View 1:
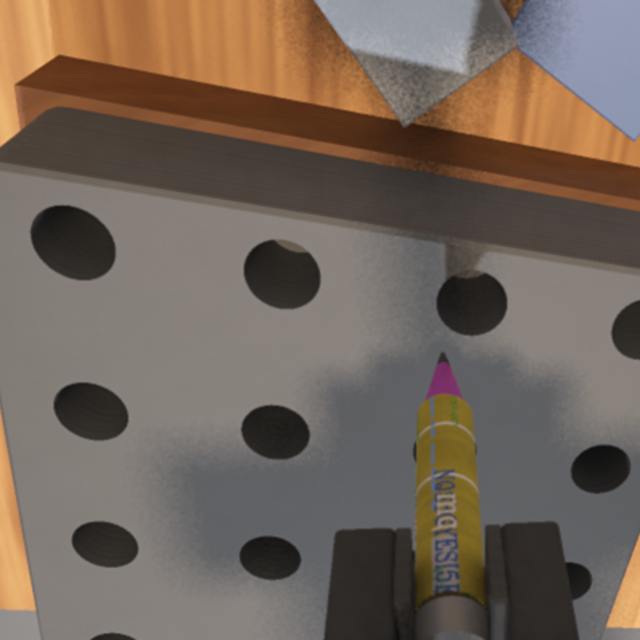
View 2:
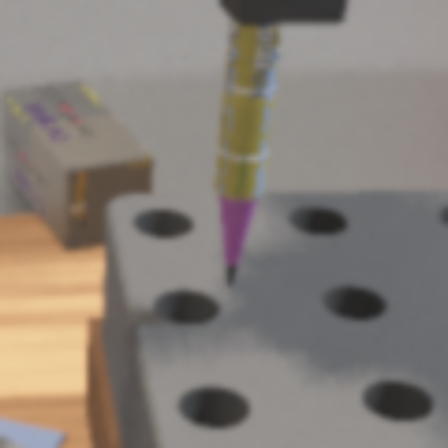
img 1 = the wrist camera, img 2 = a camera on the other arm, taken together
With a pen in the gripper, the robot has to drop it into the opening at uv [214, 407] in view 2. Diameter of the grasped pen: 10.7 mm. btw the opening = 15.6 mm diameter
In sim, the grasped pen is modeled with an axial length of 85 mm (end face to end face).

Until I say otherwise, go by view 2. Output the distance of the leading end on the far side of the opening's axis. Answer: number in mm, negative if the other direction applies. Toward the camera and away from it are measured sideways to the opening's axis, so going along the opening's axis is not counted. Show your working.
View 2: leading end at (229, 285), opening at (214, 407)
View 1: leading end at (442, 354), opening at (282, 275)
Let g be the gap along the axis, d the offset away from view 2's camera, and s the offset to the right in view 2
s ≈ 0.9 mm
In view 2 it looks 27.7 mm out along the axis: 0.82 g + 0.58 d = 27.7
In view 1 it looks 35.6 mm across the axis (right is positive): 1.0 d = 35.6
Solving: g = 8.6 mm, d = 35.6 mm
Answer: 35.6

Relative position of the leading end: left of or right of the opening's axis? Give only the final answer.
Right
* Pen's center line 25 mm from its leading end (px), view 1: (444, 419)
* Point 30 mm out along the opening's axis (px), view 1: (261, 345)
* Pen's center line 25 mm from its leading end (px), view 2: (239, 186)
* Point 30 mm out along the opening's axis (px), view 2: (225, 284)
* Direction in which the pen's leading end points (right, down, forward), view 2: [-0.06, 0.81, 0.58]
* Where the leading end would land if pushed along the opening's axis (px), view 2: (226, 318)
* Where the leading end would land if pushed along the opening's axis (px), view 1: (442, 334)
